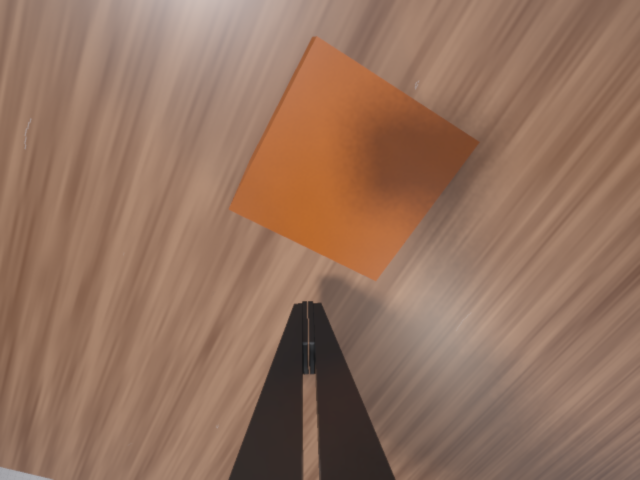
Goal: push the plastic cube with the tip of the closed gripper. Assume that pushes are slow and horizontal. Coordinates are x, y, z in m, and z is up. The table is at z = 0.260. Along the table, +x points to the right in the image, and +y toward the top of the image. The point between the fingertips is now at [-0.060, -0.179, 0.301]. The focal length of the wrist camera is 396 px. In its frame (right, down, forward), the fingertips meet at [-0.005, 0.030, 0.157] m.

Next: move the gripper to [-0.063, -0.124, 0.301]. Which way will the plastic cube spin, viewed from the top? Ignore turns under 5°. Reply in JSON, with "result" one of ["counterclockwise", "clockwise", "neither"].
{"result": "clockwise"}

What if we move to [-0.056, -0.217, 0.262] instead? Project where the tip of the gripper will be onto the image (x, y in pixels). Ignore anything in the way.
[314, 325]

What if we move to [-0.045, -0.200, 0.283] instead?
[338, 327]

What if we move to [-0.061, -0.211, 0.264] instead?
[304, 320]

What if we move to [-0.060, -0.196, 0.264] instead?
[307, 296]
